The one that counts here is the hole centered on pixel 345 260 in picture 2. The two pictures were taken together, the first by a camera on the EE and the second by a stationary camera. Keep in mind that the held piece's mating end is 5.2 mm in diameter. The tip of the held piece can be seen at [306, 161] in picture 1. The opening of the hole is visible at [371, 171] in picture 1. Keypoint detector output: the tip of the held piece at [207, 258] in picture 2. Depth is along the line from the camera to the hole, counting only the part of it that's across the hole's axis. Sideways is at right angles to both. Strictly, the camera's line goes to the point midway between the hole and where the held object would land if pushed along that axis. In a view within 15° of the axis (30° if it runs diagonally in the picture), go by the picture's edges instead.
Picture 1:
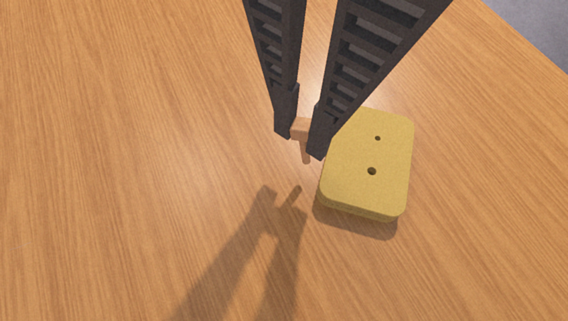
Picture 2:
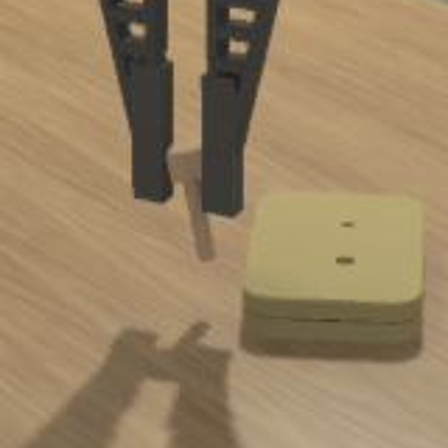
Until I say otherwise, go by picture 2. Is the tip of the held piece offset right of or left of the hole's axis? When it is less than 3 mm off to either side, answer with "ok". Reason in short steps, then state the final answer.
Bottom at [207, 258], hole at [345, 260]
Gap along the axis ≈ 2.0 mm
Pushed straight in, it lands at [207, 264]
Its miss has a component of 137.4 px left
Scale that way ≈ 3.45 px/mm
Offset = 137.4 / 3.45 = 39.8 mm
Answer: left

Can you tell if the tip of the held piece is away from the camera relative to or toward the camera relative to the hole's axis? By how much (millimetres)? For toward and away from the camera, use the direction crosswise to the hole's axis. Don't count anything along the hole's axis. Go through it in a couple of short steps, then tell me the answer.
Picture 2: bottom at [207, 258], hole at [345, 260]
Picture 1: bottom at [306, 161], hole at [371, 171]
Let g be the gap along the axis, d the offset away from picture 2's camera, and s the offset to the right in picture 2
s ≈ -39.9 mm
In picture 2 it looks -0.6 mm out along the axis: 0.89 g + 0.45 d + 0.02 s = -0.6
In picture 1 it looks -16.4 mm out along the axis: 0.5 g + 0.79 d + 0.36 s = -16.4
Solving: g = 2.2 mm, d = -4.0 mm
Answer: toward, 4.0 mm

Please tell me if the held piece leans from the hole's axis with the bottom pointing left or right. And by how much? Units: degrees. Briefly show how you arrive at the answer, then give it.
Bottom at [207, 258]
30 mm back along its center line: [187, 160]
If it were straight, that would be at [207, 162]
The difference has a component of 20.7 px left
At about 3.54 px/mm, that's 20.7 / 3.54 = 5.8 mm
Its rear end leans asin(5.8 / 30) = 11° that way, so its bottom points right
Answer: right, 11 degrees

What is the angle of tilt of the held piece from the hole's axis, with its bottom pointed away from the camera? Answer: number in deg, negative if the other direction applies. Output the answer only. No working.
-6
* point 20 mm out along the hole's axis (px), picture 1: [382, 155]
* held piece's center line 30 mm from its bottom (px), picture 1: [301, 129]
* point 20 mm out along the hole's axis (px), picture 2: [347, 197]
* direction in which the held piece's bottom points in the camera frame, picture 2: [0.19, 0.89, 0.41]
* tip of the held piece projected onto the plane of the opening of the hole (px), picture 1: [306, 162]
